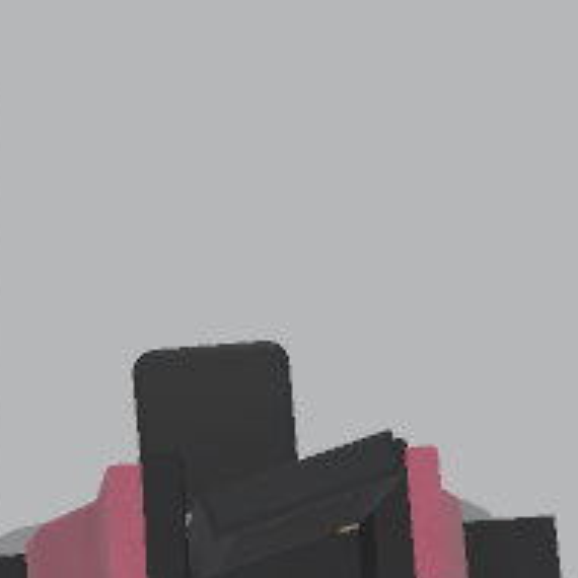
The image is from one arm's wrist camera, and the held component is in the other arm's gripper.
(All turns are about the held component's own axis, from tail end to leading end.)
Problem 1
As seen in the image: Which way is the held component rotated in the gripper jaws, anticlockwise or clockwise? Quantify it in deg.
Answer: anticlockwise, 16°

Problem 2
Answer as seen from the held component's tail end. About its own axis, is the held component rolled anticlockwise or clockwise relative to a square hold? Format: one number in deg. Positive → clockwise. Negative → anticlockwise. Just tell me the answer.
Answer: 16

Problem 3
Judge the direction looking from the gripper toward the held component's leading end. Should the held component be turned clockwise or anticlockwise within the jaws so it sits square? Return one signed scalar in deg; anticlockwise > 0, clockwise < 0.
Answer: 16

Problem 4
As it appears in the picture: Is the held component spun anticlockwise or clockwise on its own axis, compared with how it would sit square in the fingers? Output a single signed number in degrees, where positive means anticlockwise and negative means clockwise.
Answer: 16

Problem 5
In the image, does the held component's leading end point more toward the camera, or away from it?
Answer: toward
